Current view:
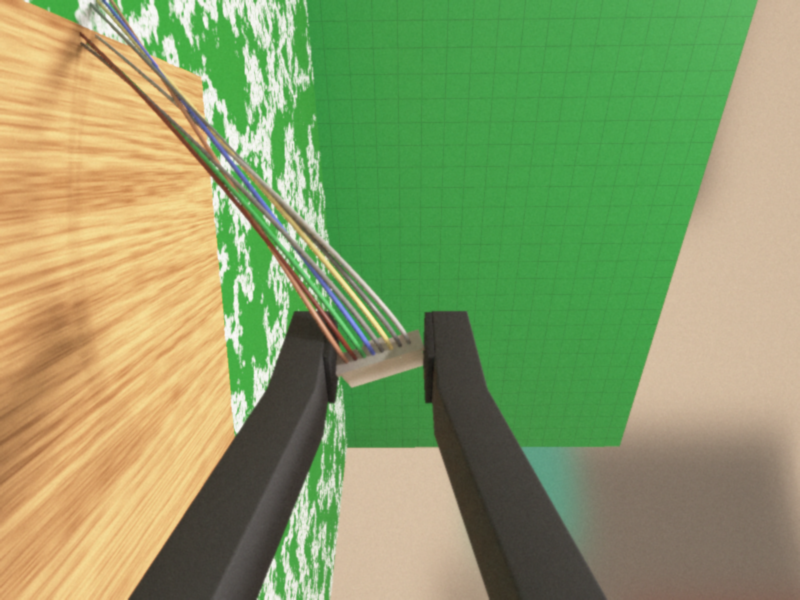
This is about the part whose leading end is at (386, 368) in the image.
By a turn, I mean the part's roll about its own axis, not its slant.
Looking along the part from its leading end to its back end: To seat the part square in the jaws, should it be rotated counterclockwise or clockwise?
Counterclockwise

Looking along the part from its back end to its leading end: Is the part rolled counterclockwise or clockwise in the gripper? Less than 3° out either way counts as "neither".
Counterclockwise
